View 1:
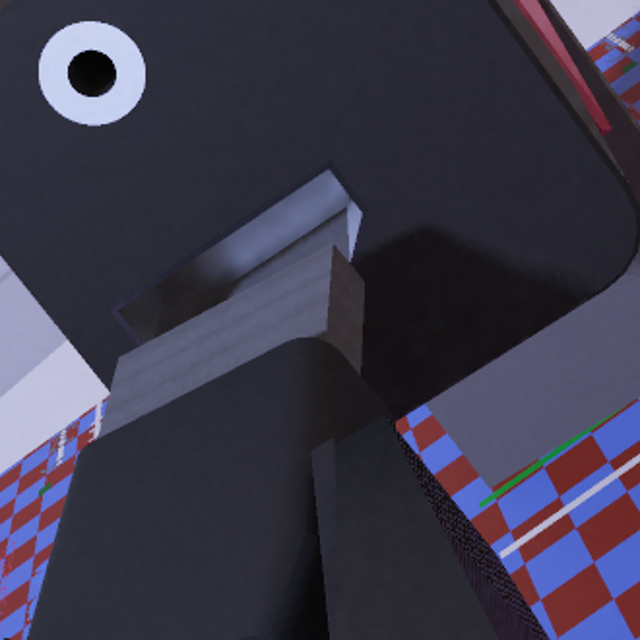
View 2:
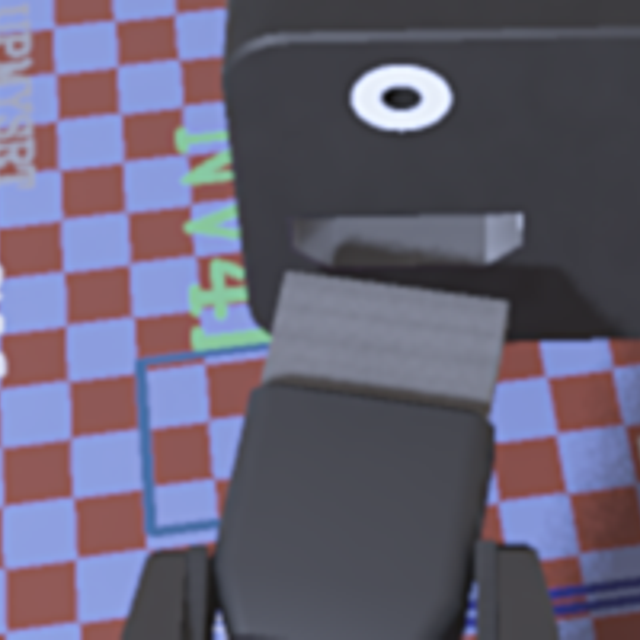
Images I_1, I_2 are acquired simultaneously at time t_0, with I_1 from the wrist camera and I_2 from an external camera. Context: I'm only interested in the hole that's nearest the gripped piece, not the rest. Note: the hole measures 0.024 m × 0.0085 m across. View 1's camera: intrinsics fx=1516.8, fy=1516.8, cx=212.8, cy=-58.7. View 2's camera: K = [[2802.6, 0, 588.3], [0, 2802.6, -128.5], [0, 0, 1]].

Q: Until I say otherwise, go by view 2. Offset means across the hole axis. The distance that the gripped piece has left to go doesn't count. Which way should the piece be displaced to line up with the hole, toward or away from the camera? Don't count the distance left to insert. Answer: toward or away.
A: toward
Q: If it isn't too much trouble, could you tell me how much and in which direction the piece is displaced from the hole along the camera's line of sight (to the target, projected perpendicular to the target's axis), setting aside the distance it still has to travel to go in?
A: 2.0 mm away from the camera
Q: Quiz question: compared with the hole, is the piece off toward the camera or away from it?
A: Away from it
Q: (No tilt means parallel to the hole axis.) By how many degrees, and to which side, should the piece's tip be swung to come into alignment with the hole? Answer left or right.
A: 10 degrees, left
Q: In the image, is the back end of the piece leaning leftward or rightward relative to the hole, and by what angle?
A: Leftward, 10°
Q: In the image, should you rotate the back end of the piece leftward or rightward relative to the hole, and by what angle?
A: Rightward, 10°
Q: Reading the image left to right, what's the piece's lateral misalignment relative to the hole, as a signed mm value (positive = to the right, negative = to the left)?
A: -1.0 mm
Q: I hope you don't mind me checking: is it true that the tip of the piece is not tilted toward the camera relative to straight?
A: No
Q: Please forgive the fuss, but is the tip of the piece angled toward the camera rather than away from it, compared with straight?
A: Yes
